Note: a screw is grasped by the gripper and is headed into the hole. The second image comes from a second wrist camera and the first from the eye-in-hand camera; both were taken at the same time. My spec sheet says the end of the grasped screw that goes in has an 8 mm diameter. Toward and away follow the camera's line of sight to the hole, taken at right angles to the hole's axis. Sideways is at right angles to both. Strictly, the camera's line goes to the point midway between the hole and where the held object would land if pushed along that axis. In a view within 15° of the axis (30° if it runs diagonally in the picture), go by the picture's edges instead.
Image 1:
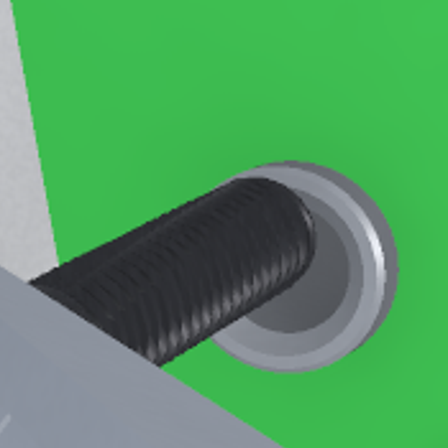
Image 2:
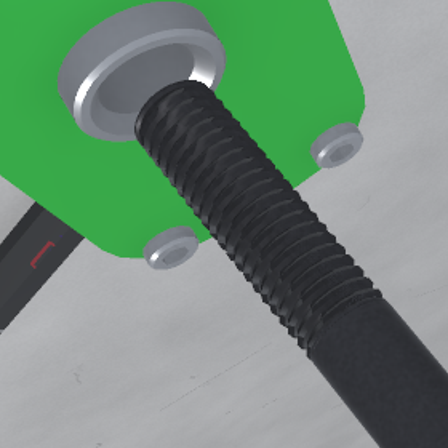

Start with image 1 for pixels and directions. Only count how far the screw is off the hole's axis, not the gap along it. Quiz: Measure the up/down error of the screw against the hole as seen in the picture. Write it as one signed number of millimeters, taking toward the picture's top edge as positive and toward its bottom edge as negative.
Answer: +2.7 mm
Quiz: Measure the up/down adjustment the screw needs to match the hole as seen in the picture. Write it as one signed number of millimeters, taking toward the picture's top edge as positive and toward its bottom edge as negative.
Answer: -2.7 mm
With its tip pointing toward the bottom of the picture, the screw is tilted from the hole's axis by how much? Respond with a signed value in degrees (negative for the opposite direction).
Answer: -3
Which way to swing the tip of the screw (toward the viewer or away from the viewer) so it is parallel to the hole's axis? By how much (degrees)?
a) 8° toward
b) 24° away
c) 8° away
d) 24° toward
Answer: c
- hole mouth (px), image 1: (276, 271)
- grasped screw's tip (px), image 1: (262, 233)
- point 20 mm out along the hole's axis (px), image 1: (154, 329)
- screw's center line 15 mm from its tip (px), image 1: (148, 296)
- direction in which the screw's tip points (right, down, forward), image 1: [0.63, -0.25, 0.74]
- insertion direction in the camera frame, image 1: [0.55, -0.15, 0.82]
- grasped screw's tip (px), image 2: (172, 113)
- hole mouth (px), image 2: (154, 90)
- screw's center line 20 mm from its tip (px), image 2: (305, 276)
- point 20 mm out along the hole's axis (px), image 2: (270, 281)
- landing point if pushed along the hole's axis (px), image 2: (167, 103)
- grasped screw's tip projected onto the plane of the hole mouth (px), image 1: (267, 230)
